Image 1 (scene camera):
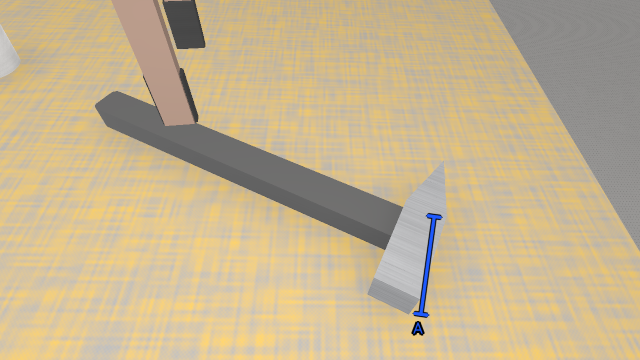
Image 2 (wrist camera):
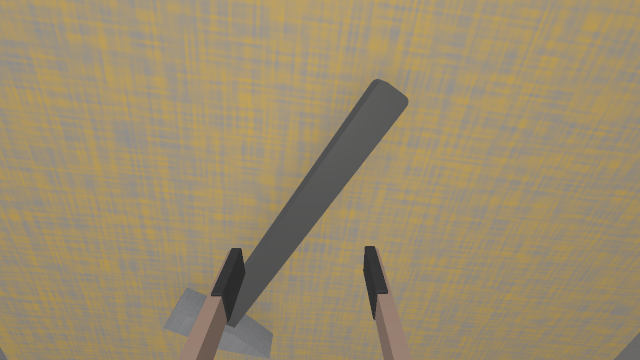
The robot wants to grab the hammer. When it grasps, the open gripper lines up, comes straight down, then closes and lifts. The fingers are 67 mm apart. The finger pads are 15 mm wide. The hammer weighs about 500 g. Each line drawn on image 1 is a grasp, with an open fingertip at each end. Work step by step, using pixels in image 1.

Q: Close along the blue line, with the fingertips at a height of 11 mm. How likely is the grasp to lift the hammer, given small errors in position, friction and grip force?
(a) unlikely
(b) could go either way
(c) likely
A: Open fingertips: (420, 314) and (434, 216)
Way in: a finger hits the hammer at (428, 194).
Answer: a
